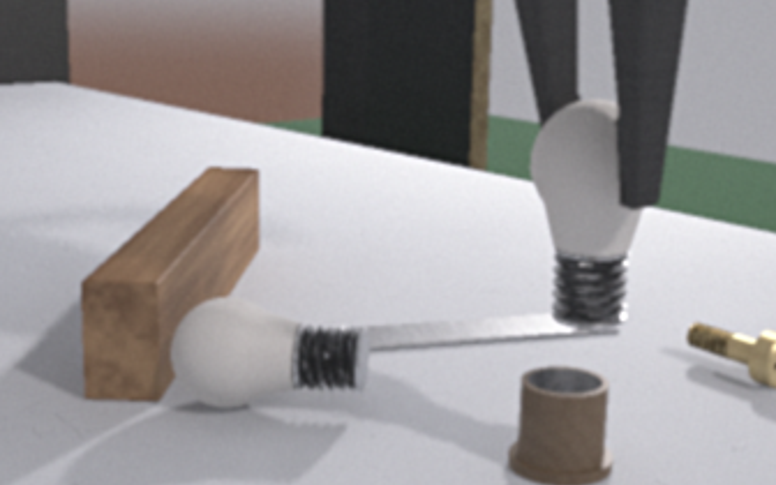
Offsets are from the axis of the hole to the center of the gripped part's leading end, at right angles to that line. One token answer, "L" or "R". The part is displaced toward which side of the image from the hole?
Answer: R
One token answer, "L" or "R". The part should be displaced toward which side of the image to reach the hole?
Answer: L
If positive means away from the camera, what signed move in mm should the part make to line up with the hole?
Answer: +7 mm
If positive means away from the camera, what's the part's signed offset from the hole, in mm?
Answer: -7 mm
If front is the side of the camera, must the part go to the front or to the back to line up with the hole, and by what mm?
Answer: To the back, 7 mm.
